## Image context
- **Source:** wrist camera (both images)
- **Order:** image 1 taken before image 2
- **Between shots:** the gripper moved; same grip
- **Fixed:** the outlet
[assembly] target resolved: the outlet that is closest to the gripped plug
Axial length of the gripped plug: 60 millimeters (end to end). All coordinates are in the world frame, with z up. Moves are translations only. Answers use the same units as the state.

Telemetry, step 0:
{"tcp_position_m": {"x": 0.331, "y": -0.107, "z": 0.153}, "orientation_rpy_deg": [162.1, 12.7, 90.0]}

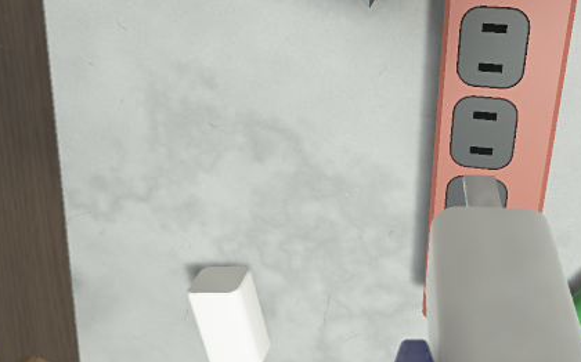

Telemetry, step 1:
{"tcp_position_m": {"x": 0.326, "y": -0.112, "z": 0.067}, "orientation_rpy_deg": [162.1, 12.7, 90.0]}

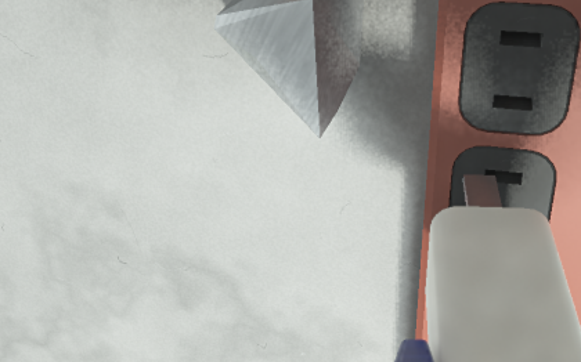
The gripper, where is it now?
{"x": 0.326, "y": -0.112, "z": 0.067}
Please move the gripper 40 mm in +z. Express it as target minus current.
{"x": 0.000, "y": 0.000, "z": 0.040}
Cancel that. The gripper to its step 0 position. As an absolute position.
{"x": 0.331, "y": -0.107, "z": 0.153}
